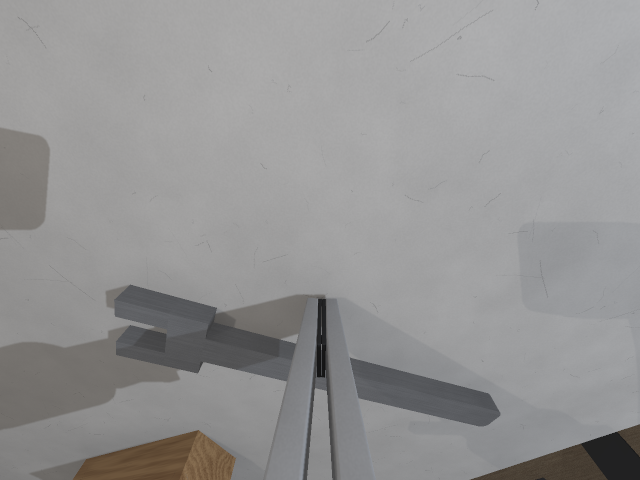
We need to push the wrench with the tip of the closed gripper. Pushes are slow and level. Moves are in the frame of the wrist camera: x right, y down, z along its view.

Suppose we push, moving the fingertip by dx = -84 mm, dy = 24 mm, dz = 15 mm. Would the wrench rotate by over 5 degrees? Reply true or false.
true

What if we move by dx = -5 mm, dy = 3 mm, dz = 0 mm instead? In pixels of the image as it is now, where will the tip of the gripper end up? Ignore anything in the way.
[312, 320]
